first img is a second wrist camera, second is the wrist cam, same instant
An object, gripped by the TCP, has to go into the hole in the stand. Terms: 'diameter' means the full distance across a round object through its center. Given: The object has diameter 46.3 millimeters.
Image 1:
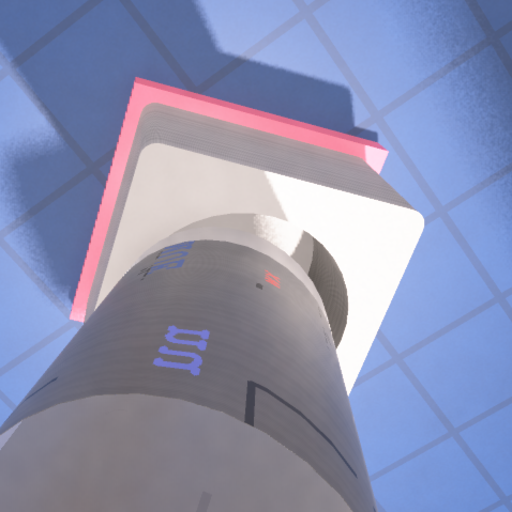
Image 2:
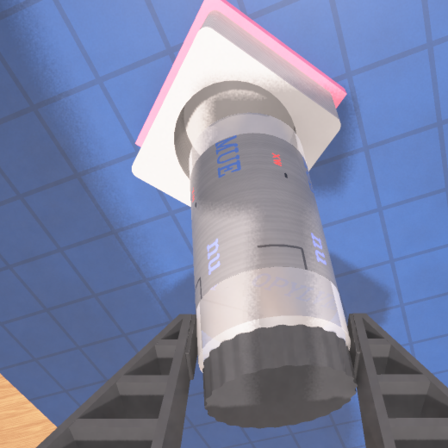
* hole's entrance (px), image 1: (236, 315)
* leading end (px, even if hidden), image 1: (217, 330)
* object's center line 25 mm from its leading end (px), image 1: (205, 385)
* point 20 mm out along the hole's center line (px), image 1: (251, 374)
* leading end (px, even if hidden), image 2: (246, 160)
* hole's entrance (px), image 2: (235, 146)
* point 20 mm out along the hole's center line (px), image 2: (232, 166)
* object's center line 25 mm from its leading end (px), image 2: (252, 204)
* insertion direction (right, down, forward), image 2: [0.01, -0.65, 0.76]
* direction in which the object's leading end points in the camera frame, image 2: [-0.12, -0.83, 0.55]
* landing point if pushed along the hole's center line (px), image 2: (247, 153)
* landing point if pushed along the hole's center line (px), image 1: (214, 310)

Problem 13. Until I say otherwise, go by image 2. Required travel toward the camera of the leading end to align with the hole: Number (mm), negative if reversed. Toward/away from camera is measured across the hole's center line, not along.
2.2

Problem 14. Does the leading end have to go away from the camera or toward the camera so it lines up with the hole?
toward

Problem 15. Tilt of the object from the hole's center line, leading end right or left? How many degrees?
9.4 degrees left

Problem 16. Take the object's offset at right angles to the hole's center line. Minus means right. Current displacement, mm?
-5.0 mm

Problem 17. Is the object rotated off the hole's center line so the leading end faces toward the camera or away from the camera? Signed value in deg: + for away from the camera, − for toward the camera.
-15.0

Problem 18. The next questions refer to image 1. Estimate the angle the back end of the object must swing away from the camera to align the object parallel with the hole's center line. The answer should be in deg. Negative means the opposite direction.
15.5

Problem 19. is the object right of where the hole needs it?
no

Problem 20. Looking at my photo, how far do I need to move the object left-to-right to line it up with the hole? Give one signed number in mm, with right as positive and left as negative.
+4.9 mm

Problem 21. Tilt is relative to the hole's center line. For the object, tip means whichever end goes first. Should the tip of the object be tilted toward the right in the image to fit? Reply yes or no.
no

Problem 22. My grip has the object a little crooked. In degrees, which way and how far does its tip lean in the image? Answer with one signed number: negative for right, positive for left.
-8.5°
